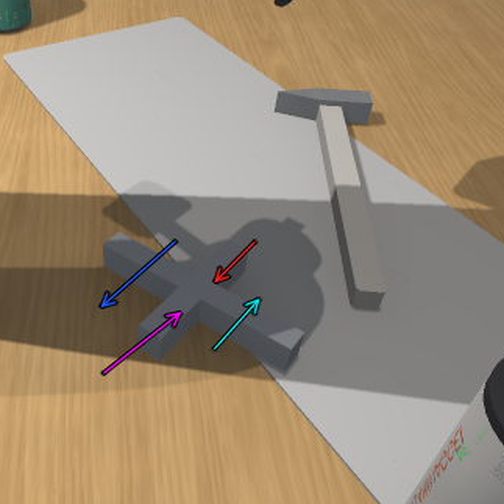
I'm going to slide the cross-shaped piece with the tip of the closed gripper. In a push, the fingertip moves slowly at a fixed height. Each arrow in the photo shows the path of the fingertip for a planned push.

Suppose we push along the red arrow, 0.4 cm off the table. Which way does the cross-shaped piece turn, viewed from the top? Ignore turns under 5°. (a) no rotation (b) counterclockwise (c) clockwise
a
